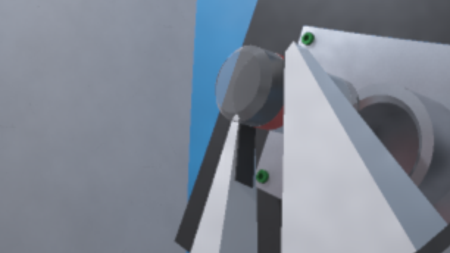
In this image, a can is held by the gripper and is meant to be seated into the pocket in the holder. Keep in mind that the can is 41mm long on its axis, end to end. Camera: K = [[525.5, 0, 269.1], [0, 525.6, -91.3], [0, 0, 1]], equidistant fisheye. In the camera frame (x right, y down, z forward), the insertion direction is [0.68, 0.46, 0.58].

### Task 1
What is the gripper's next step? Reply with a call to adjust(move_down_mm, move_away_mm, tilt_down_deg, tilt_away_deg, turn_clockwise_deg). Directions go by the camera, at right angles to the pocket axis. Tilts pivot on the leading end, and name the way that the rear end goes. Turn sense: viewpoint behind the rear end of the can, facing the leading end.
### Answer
adjust(7.5, -11.1, -1, 0, 0)
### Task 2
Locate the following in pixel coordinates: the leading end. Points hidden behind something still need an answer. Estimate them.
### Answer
[335, 111]
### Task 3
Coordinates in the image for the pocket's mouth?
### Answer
[373, 146]
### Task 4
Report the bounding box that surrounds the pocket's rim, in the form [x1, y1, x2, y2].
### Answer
[335, 100, 415, 192]
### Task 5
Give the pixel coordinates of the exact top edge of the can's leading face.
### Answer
[343, 85]
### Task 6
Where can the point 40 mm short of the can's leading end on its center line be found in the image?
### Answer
[240, 82]
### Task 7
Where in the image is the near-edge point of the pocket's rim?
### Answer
[413, 157]
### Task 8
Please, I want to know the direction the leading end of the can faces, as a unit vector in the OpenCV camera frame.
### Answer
[0.68, 0.44, 0.58]
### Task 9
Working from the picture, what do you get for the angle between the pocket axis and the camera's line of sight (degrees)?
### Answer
33°
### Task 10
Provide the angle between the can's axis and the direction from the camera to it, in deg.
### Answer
38°
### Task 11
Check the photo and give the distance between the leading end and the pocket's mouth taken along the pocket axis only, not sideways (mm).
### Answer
9.1 mm
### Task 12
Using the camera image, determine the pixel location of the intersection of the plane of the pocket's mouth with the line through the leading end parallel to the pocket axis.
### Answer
[352, 116]
